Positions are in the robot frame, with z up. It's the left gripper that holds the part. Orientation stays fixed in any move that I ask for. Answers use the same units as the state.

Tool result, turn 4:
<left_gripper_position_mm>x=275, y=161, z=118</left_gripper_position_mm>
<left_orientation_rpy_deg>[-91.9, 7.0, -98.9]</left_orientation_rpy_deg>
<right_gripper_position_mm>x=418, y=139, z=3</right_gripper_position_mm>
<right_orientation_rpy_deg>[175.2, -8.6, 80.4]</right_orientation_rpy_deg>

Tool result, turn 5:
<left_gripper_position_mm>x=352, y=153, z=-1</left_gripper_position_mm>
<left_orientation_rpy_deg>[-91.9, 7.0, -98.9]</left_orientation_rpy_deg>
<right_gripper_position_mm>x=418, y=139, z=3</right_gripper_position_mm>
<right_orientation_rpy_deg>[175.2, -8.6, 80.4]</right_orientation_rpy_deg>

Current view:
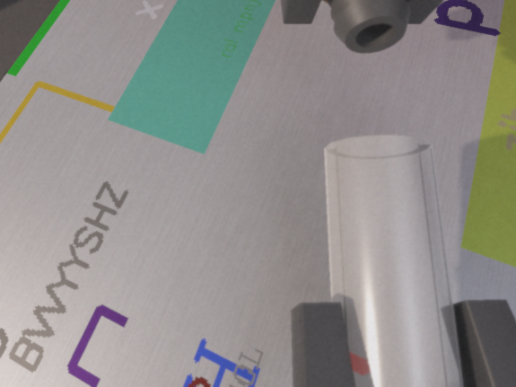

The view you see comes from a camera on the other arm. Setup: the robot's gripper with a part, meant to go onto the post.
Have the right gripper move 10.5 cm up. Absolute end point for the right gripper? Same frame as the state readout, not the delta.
x=418, y=139, z=108
